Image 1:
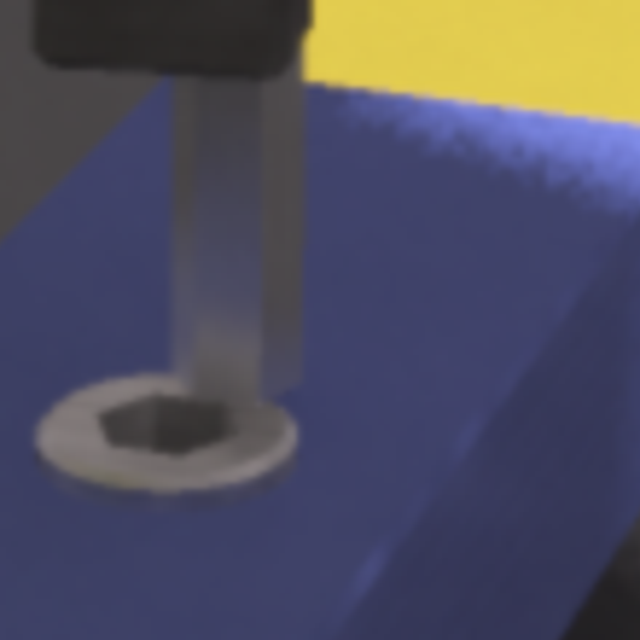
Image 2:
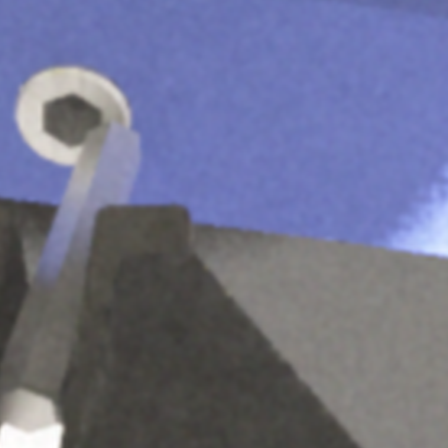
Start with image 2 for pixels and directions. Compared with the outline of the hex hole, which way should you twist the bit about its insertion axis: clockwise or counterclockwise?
Twist it clockwise.
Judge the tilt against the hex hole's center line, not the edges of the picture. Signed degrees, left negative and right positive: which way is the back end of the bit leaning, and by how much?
-3.0°
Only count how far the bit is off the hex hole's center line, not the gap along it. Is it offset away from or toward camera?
Away
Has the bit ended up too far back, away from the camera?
Yes
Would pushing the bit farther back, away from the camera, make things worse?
Yes
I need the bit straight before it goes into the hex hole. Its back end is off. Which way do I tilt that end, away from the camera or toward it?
Toward the camera.
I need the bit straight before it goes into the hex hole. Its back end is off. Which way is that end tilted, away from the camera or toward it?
Away from the camera.
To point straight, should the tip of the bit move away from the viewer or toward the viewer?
away
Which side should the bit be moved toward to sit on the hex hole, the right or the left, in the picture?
left
